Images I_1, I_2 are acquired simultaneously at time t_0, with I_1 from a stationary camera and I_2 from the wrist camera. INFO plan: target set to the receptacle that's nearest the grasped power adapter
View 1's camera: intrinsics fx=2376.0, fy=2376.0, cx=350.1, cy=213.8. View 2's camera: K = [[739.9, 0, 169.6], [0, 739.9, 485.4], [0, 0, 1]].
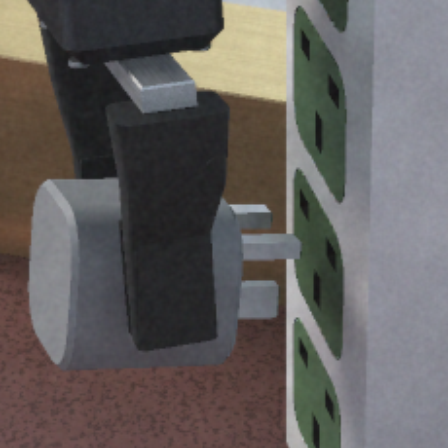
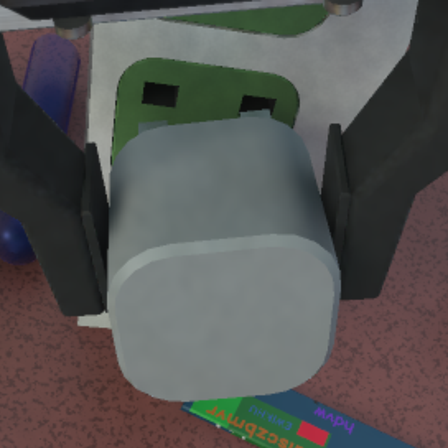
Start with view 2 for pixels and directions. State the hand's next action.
Swing the grasped power adapter's rear end 2° left and 9° farther from the camera, pivoting on its tip. Roll it 13° clockwise, as seen from its rear end. Shift the grasped power adapter 0.9 mm left. Then slide it straight in.
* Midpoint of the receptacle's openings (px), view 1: (317, 263)
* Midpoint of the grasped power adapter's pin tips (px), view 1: (279, 269)
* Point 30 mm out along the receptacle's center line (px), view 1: (194, 283)
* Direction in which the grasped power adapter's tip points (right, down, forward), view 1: [0.94, -0.01, 0.35]
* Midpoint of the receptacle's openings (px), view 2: (201, 137)
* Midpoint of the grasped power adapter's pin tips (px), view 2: (205, 164)
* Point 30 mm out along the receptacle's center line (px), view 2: (204, 233)
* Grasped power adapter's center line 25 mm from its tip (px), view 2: (213, 231)
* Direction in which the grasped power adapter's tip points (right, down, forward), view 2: [-0.04, -0.81, 0.58]
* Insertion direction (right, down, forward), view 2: [0.00, -0.90, 0.44]
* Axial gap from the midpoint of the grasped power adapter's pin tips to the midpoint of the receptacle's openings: 9.5 mm
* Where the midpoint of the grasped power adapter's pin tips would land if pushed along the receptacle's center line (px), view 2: (204, 135)
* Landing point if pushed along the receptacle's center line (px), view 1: (318, 262)
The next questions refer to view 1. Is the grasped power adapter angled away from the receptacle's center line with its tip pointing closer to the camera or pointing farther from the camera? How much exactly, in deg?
6° farther
